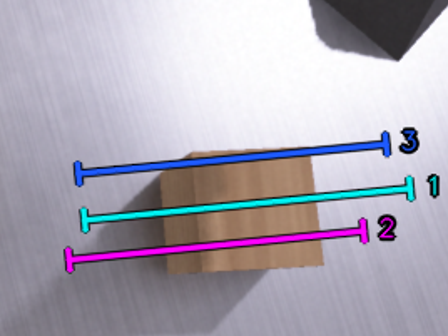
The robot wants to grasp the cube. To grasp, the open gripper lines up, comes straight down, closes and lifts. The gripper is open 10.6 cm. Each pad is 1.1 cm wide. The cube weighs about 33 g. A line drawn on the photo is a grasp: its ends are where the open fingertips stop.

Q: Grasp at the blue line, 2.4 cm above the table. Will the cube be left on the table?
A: No.
